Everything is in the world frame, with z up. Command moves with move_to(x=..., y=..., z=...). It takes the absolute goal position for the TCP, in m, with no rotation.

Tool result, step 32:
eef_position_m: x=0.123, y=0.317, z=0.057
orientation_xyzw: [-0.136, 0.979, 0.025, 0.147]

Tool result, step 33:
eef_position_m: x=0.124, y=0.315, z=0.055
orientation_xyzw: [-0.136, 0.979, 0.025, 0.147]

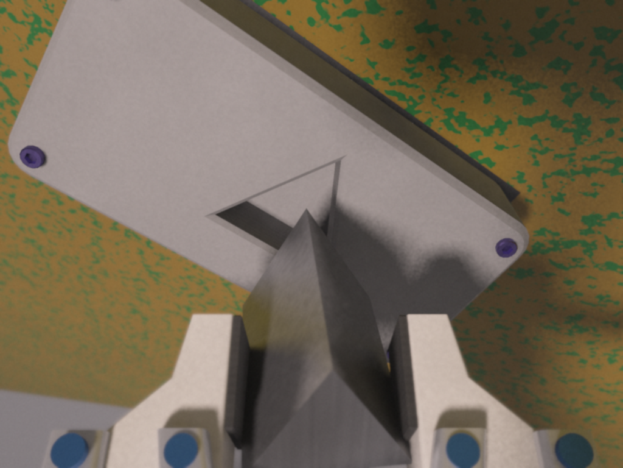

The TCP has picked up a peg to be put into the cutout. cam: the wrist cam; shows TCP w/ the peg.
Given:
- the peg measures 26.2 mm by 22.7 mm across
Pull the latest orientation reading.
[-0.136, 0.979, 0.025, 0.147]
